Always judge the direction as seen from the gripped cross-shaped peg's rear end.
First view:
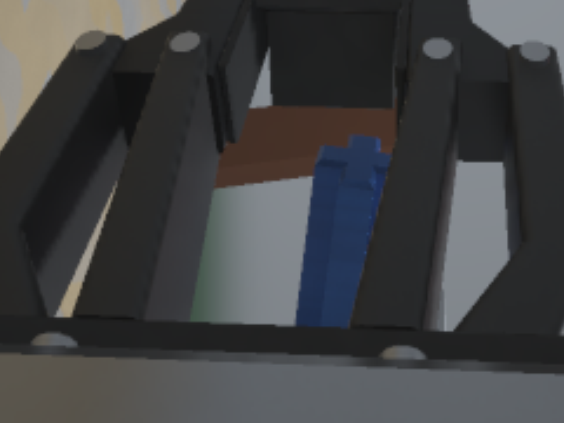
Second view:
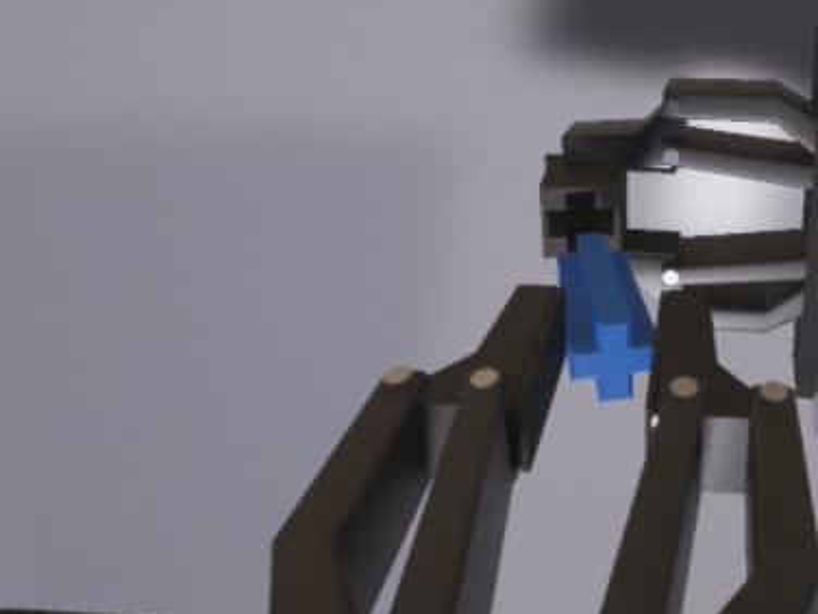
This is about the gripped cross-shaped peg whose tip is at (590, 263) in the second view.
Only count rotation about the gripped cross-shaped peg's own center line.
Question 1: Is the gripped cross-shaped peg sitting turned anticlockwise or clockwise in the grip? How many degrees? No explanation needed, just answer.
1 degree anticlockwise

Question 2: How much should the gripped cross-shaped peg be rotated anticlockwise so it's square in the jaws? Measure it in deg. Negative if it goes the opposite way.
-1

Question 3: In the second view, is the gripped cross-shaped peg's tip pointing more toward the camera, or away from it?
Away
